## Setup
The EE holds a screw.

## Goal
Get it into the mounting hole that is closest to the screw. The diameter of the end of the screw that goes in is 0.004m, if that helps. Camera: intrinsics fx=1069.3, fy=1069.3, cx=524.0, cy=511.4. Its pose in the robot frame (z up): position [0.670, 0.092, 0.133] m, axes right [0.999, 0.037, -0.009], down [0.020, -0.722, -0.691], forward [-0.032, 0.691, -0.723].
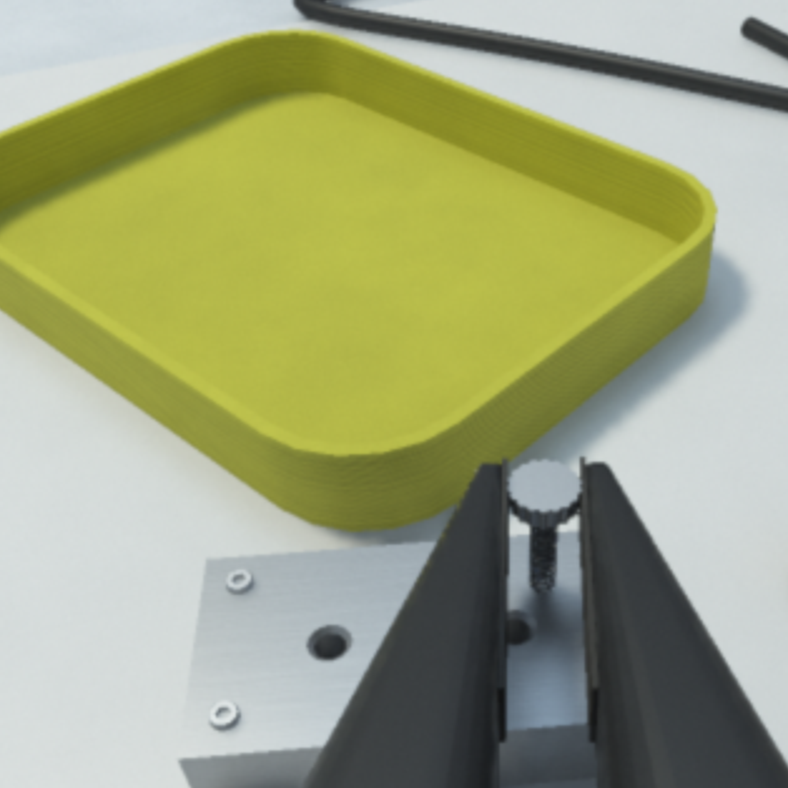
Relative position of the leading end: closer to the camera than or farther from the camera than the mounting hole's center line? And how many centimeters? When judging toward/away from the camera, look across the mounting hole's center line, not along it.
0.66 cm farther

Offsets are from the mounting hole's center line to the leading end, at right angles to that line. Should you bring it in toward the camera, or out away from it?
In toward the camera

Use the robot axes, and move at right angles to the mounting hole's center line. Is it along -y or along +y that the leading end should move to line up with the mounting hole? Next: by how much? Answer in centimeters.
0.68 cm -y

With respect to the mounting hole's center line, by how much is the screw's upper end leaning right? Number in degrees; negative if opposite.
1

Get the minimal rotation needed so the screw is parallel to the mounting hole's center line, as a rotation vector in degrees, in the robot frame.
[0, -1, 0]

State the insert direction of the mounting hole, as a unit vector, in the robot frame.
[0.00, 0.00, -1.00]
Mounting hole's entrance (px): (514, 627)
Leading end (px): (542, 583)
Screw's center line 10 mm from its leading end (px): (543, 536)
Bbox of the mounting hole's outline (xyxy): [498, 614, 530, 640]
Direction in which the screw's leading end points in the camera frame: [0.00, 0.69, 0.72]
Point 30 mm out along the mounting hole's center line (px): (510, 473)
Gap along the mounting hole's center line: 0.15 cm
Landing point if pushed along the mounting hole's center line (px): (542, 590)
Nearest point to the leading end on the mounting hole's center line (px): (514, 620)
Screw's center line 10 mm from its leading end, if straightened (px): (542, 536)
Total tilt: 1 deg
